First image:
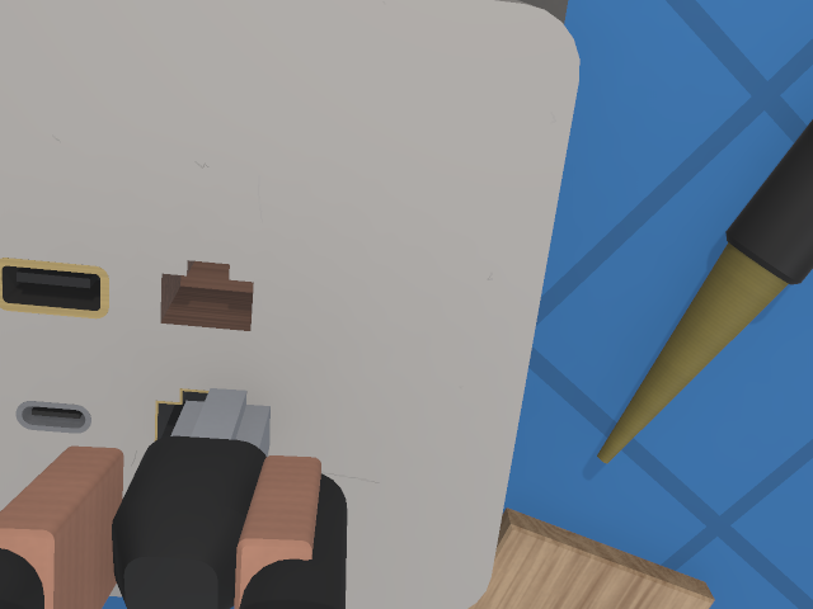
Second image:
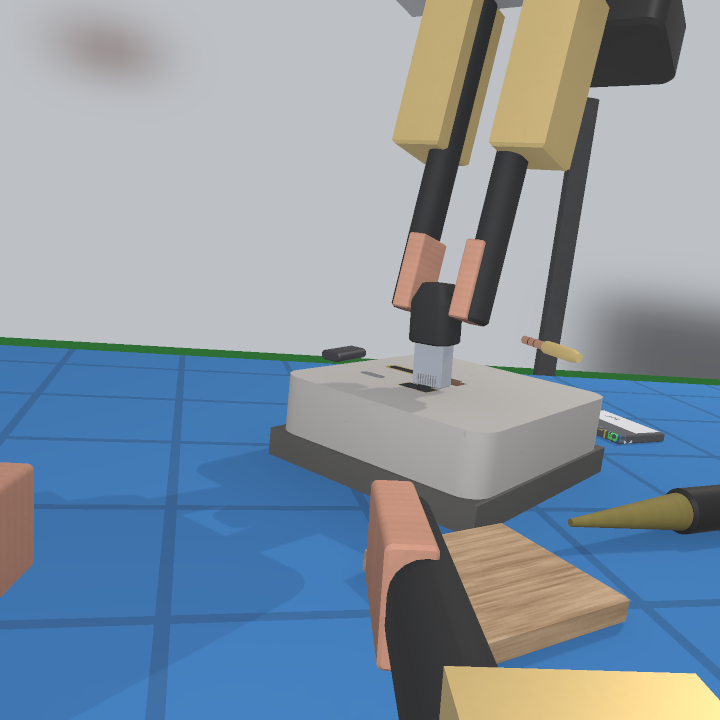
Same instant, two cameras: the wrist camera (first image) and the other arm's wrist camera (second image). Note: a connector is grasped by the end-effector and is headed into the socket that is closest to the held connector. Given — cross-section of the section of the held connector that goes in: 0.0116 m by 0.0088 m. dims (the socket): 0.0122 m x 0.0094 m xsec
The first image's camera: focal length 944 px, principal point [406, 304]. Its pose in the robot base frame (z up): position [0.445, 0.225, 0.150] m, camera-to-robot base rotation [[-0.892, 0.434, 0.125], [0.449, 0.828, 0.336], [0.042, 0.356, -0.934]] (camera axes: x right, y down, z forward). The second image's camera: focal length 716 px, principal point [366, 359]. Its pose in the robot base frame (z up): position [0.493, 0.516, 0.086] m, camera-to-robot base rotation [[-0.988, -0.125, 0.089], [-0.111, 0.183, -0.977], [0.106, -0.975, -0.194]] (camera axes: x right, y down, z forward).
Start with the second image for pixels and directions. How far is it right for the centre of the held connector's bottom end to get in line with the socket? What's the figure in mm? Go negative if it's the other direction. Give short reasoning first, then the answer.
Tip at [431, 384], socket at [417, 387]
Gap along the axis ≈ 1.7 mm
Pushed straight in, it lands at [430, 389]
Its miss has a component of 13.2 px right
Scale that way ≈ 2.88 px/mm
Offset = 13.2 / 2.88 = 4.6 mm
Answer: -4.6
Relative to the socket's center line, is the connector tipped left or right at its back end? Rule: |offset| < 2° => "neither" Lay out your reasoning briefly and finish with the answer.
Tip at [431, 384]
30 mm back along its center line: [437, 298]
If it were straight, that would be at [442, 298]
The difference has a component of 4.8 px left
At about 2.96 px/mm, that's 4.8 / 2.96 = 1.6 mm
Its back end leans asin(1.6 / 30) = 3° that way, so its tip points right
Answer: Left
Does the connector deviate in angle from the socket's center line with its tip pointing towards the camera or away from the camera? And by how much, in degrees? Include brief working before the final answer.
If it were straight, the connector would be seen about 77° from end-on
It's seen about 77° from end-on
Its back end leans 77 - 77 = 0°
Answer: 0°
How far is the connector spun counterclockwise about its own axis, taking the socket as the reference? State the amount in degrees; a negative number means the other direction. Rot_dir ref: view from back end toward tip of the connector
+2
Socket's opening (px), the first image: [201, 429]
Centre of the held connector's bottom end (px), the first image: [228, 423]
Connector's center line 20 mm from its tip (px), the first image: [200, 507]
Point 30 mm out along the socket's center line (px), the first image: [158, 557]
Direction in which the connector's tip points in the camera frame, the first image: [0.00, -0.39, 0.92]
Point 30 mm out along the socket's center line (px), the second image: [428, 302]
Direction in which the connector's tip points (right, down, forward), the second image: [-0.05, 0.98, 0.20]
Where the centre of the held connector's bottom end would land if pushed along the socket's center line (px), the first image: [230, 417]
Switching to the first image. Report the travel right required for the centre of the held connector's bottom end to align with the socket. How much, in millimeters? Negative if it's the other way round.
-3.4
